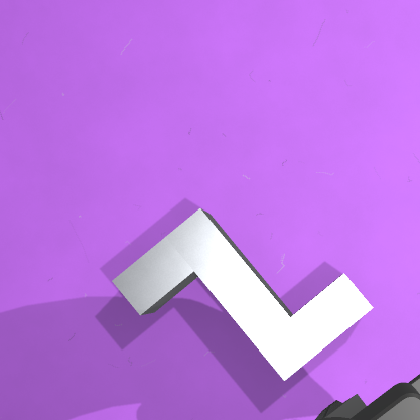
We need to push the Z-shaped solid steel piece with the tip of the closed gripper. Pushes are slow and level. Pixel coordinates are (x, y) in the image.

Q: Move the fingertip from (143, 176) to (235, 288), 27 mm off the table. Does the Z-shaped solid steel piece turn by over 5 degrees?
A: No.

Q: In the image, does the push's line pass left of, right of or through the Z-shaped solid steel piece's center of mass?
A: Through it
